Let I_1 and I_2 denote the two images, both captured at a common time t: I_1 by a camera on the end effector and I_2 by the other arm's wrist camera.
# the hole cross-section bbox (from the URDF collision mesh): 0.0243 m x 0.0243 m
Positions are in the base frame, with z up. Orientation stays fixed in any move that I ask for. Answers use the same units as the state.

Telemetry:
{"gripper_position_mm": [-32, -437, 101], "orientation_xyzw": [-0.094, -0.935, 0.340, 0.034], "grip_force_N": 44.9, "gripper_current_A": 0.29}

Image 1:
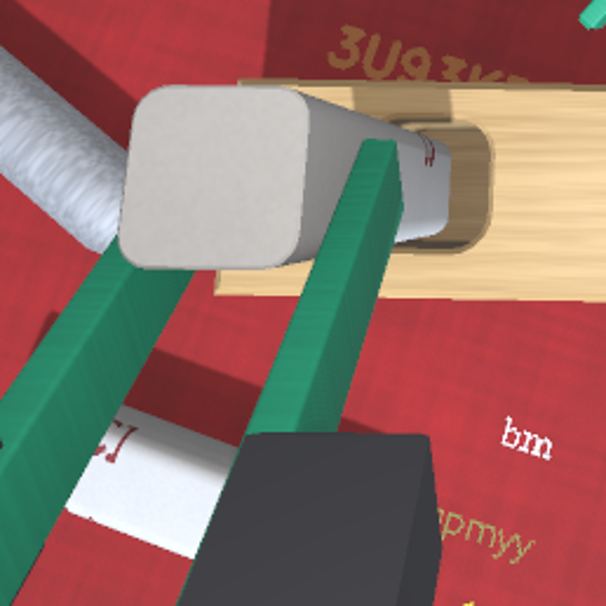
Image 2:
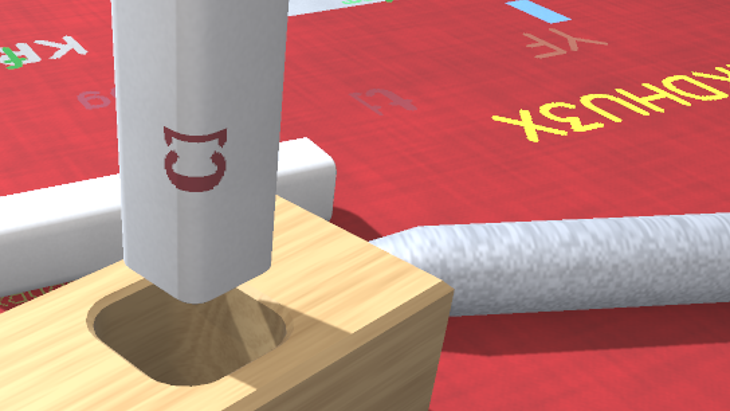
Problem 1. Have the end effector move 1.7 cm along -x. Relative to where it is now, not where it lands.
[-17, 0, 0]
